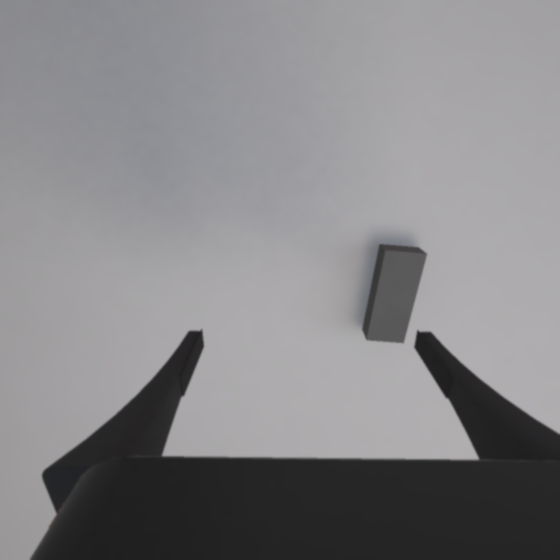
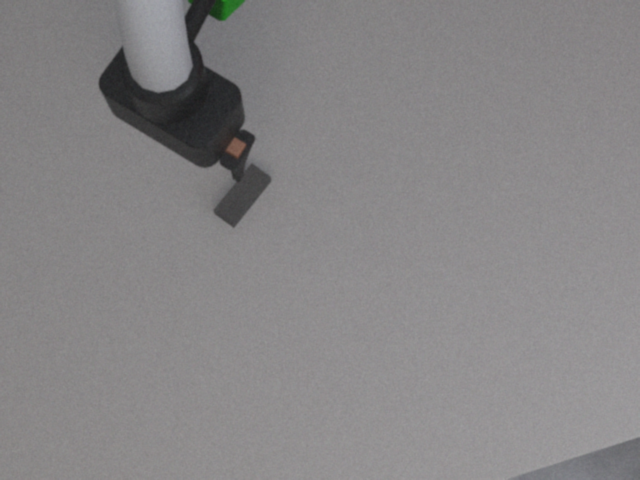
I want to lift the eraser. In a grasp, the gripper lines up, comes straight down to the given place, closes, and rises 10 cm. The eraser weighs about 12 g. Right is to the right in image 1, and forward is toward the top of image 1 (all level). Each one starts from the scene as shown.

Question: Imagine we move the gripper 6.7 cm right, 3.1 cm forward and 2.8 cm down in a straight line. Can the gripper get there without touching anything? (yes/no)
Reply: yes

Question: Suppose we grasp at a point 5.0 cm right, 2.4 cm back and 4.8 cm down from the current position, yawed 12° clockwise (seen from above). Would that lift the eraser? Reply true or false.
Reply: true

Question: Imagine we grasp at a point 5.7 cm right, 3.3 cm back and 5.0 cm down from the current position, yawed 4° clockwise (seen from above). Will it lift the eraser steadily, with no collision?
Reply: No.

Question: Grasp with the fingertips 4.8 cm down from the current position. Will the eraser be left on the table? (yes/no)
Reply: yes

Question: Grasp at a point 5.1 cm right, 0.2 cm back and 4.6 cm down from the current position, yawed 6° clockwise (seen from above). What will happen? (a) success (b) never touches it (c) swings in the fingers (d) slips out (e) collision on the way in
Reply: a

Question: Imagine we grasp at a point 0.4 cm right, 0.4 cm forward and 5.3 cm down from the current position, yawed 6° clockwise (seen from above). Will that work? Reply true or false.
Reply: false

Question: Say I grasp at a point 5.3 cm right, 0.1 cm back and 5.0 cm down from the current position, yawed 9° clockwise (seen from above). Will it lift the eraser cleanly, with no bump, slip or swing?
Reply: Yes.

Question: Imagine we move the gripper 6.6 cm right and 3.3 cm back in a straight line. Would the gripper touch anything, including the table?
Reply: No.

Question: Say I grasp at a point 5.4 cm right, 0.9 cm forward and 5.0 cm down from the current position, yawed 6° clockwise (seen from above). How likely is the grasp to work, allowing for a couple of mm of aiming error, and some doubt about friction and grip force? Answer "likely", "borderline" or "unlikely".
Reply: likely
